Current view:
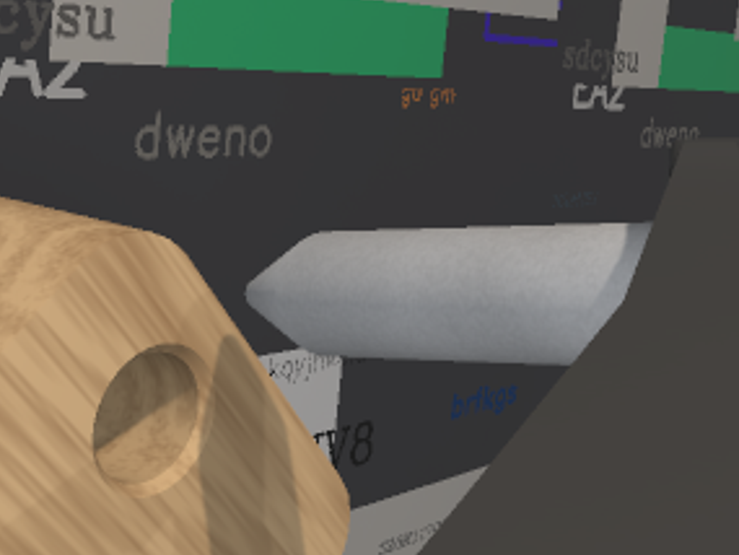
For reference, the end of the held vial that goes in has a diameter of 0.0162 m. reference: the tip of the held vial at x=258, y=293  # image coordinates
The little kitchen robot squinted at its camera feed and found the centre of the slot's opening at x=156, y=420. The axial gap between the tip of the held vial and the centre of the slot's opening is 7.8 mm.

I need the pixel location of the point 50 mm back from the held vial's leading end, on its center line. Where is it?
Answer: x=526, y=294
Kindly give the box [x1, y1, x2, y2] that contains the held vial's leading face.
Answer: [245, 278, 271, 308]
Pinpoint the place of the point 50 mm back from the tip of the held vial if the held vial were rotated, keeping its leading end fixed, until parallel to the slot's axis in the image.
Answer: x=573, y=371
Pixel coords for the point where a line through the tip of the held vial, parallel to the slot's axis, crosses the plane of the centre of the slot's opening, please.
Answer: x=213, y=282
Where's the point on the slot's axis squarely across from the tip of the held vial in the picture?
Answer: x=201, y=433
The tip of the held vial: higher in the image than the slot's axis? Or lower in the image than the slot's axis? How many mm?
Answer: Higher, 19.8 mm
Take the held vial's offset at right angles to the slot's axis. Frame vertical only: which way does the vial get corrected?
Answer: Toward the bottom
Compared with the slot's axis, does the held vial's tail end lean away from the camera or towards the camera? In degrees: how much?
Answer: Towards, 14°
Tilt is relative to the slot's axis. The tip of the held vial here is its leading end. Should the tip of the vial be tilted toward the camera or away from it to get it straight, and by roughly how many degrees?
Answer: Toward the camera, 14°
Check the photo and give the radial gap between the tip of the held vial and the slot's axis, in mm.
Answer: 19.9 mm
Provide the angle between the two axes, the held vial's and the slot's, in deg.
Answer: 16°
